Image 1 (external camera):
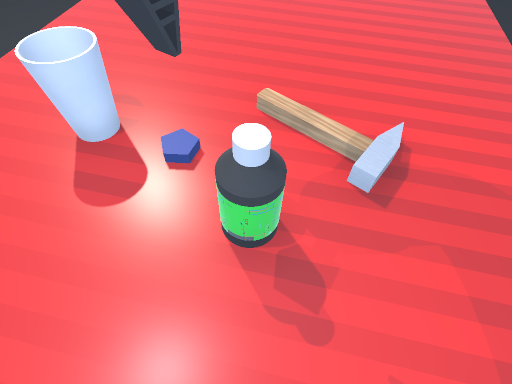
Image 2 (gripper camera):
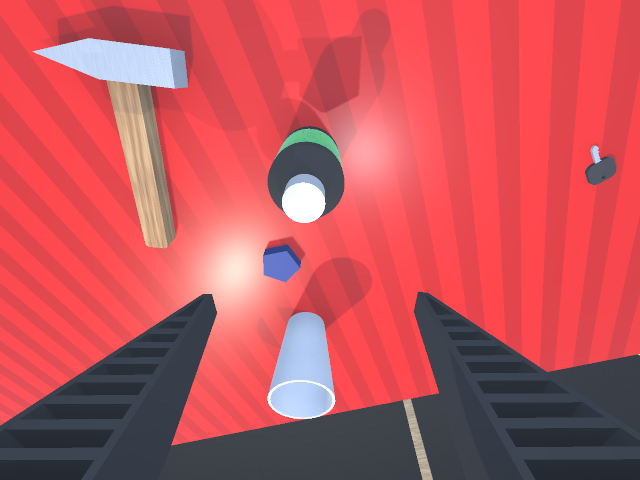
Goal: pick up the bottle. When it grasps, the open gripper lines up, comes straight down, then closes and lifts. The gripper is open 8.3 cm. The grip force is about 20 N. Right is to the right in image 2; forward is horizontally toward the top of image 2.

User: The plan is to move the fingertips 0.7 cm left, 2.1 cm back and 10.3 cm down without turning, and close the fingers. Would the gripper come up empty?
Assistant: Yes.
